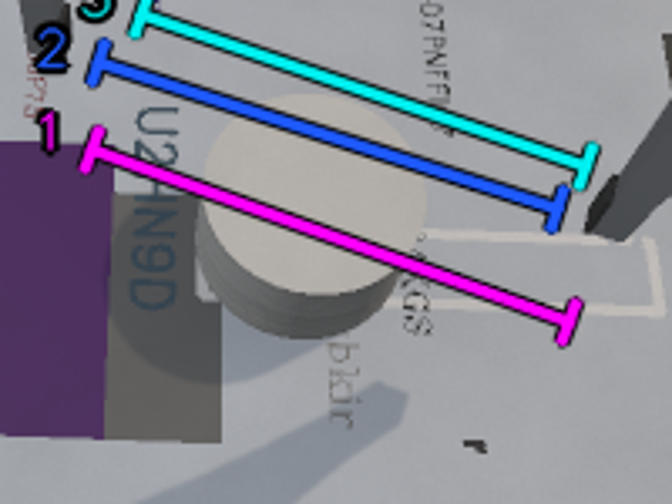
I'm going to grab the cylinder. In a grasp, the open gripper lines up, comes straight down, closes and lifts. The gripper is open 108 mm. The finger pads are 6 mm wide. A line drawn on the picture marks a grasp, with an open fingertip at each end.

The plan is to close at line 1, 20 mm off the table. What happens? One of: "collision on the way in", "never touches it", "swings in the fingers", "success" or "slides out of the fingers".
success
